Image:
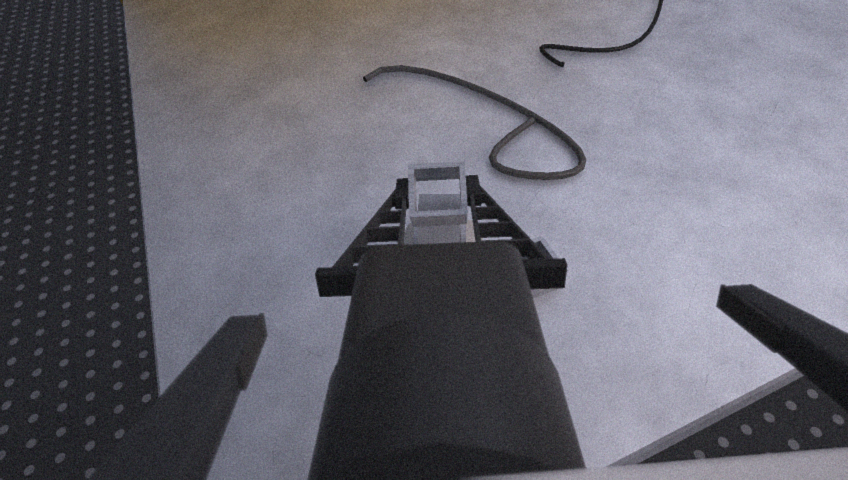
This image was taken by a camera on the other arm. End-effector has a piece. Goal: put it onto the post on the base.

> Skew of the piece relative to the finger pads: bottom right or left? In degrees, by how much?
1 degree right
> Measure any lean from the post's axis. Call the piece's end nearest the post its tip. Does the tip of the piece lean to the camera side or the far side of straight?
It leans to the far side, by 22°.
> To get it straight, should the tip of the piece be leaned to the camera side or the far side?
Lean it 22° to the camera side.
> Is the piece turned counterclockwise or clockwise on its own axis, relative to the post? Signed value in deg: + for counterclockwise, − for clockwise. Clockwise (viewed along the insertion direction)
4
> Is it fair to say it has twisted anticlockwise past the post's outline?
Yes
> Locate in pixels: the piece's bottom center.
(438, 200)
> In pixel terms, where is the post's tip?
(439, 209)
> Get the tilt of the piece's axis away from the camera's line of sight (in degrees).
23
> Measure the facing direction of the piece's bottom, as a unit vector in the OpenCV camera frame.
[0.06, 0.31, 0.95]
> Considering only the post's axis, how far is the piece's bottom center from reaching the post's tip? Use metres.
0.006 m
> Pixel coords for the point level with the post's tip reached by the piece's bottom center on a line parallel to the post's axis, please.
(438, 207)
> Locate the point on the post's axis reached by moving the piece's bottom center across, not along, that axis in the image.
(438, 201)
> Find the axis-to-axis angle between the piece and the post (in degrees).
22
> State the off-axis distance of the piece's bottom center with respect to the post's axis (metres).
0.001
